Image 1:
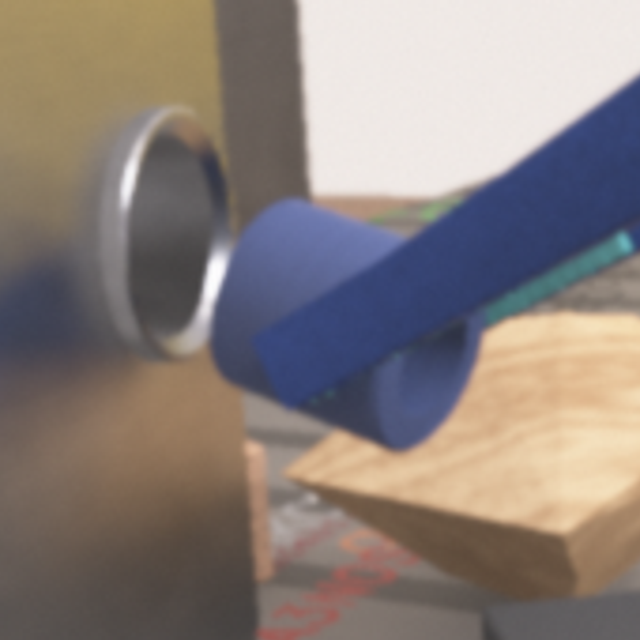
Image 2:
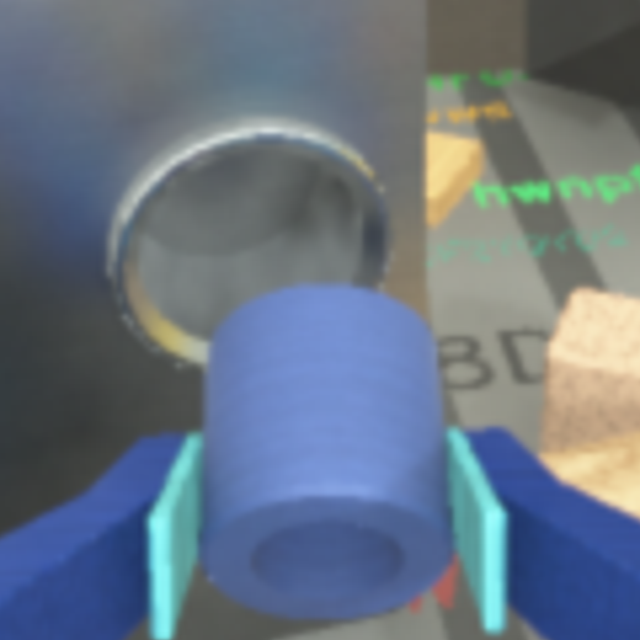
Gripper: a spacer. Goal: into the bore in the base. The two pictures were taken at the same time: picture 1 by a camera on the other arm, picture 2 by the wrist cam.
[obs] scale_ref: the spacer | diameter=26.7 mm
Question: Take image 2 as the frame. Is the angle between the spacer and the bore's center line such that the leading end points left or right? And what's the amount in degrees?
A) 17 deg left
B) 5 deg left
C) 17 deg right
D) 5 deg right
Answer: C

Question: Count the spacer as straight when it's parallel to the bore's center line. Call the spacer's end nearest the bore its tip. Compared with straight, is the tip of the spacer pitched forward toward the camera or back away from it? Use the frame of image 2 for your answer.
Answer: The tip is pitched forward toward the camera.

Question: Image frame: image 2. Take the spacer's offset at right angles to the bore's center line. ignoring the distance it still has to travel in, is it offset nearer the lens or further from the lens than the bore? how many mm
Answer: further from the lens, 10 mm

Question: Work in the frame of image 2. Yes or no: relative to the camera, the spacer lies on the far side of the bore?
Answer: Yes
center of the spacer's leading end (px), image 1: x=271, y=294
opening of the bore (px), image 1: x=183, y=236
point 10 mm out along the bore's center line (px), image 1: x=252, y=236
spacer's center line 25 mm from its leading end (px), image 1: x=425, y=354
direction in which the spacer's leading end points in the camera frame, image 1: [-0.81, -0.33, 0.48]
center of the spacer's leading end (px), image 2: x=322, y=360
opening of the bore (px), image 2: x=256, y=260
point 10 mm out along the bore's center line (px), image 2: x=274, y=306
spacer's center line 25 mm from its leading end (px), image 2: x=326, y=550
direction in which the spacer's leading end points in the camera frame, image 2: [-0.02, -0.74, 0.67]
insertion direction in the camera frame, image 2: [-0.24, -0.52, 0.82]
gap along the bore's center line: 10 mm
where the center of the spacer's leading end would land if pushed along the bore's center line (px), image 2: x=302, y=314
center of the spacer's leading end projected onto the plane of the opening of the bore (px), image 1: x=205, y=293

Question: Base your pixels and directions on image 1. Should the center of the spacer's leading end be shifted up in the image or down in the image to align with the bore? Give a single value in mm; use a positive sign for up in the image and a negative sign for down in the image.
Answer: 8
